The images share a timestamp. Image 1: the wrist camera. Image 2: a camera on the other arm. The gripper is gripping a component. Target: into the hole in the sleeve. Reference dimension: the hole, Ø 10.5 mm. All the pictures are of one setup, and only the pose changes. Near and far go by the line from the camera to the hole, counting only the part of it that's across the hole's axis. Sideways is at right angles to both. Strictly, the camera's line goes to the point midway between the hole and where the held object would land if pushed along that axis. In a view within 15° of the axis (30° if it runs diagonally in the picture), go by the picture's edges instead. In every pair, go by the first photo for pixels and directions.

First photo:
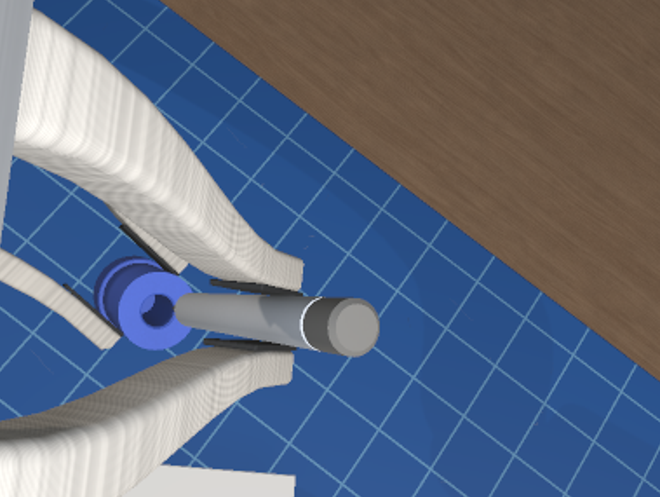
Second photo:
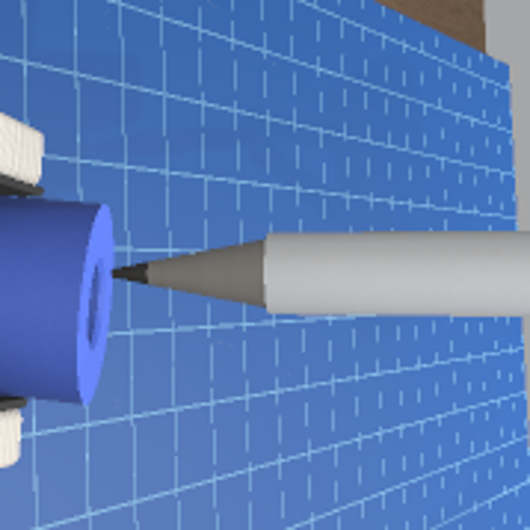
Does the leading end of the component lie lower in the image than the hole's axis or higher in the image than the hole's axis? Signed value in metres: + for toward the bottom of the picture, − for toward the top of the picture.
-0.001
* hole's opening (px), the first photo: (158, 311)

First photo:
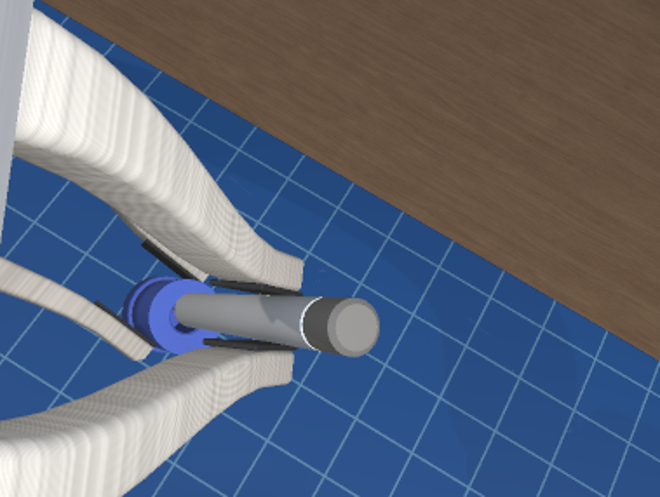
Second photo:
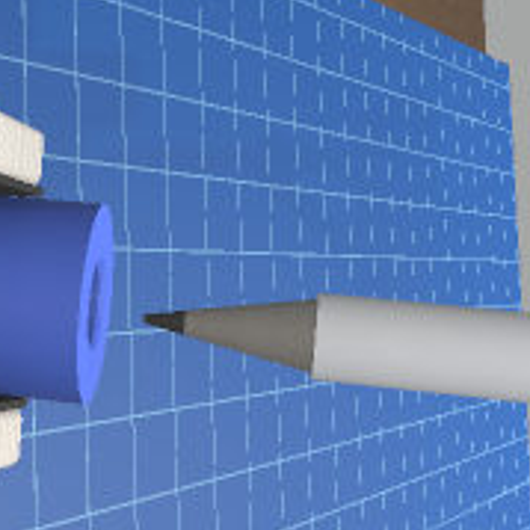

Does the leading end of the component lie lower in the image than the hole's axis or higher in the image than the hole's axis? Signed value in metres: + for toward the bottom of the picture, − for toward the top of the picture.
-0.003
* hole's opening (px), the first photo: (186, 317)

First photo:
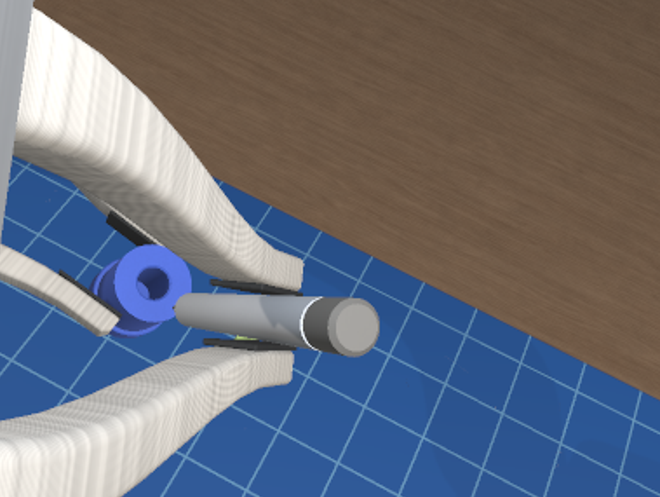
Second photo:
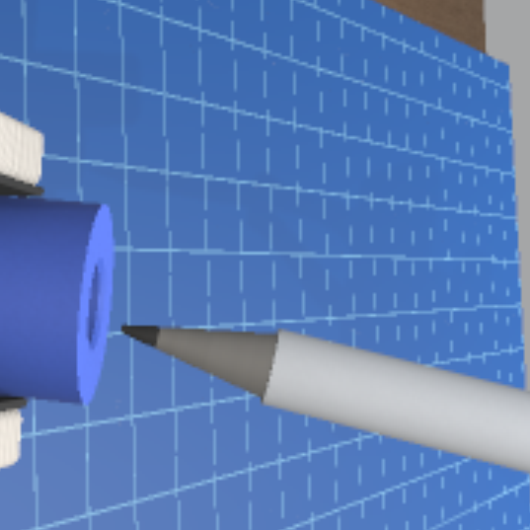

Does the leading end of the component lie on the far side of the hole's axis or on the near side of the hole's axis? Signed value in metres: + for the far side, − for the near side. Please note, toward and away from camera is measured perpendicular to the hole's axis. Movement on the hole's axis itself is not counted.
+0.001
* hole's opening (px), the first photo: (153, 283)

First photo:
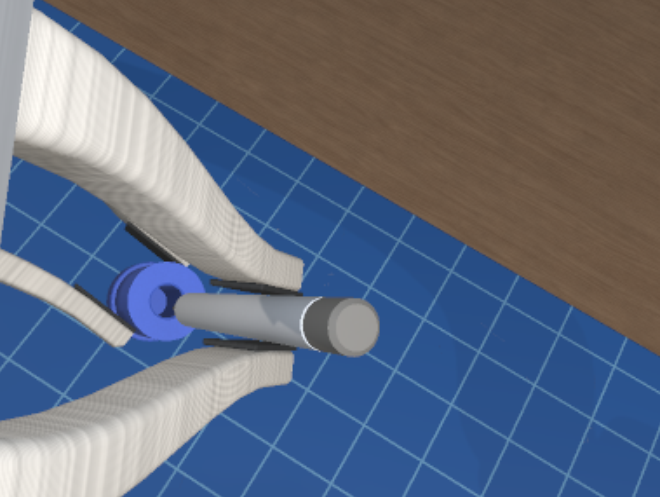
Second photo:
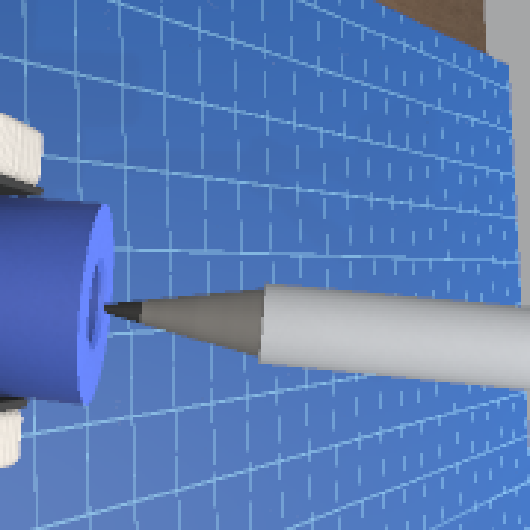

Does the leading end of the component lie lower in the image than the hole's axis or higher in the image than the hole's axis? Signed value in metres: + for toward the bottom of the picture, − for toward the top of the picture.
+0.002
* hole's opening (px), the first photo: (167, 301)
